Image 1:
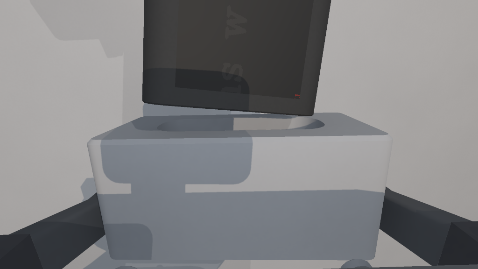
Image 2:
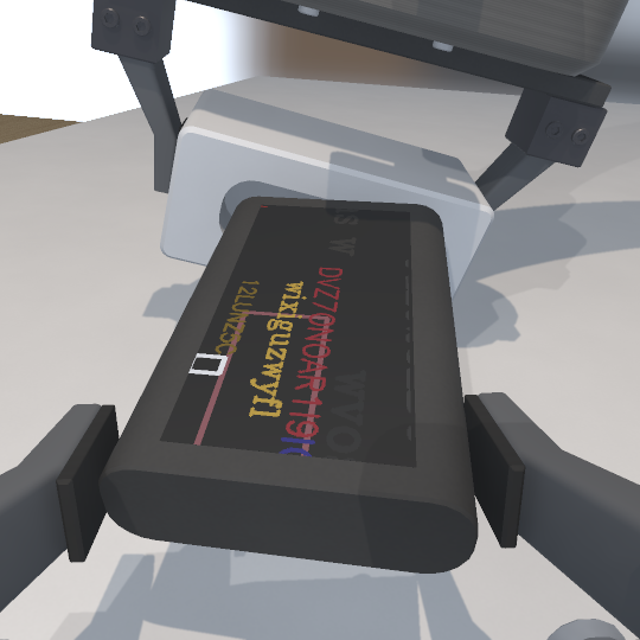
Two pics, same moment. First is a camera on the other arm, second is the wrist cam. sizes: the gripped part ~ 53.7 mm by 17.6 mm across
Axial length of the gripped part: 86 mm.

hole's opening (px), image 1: (240, 123)
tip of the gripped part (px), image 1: (233, 108)
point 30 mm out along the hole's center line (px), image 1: (237, 29)
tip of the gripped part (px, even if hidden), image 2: (335, 230)
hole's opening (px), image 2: (322, 233)
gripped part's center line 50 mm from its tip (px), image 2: (311, 357)
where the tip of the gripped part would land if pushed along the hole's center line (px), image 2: (334, 220)
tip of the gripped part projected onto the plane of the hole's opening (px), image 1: (233, 126)
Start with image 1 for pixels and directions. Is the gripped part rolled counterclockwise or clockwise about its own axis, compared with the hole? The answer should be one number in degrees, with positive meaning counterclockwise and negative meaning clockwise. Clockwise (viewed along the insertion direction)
16.2
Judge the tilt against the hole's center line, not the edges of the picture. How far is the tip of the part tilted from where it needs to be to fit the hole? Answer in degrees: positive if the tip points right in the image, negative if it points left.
-7.0°
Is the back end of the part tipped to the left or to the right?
right
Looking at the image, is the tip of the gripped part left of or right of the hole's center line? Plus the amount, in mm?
left, 2.2 mm
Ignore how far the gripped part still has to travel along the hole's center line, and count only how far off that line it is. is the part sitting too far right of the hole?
no
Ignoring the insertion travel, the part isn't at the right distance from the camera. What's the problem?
It's too close to the camera.
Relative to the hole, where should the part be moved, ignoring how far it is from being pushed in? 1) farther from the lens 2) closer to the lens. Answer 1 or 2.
1
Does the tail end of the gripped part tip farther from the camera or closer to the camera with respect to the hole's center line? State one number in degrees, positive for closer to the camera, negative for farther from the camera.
-4.5
